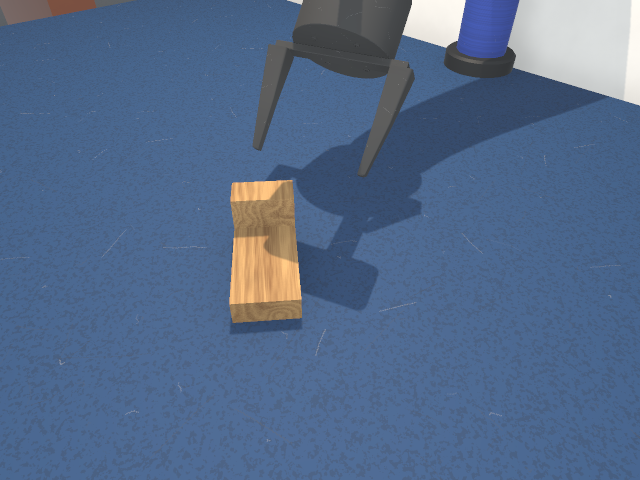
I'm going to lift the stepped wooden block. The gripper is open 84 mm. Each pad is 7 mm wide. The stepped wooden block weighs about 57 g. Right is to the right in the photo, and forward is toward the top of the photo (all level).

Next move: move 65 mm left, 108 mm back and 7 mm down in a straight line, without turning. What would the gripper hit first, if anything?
Nothing
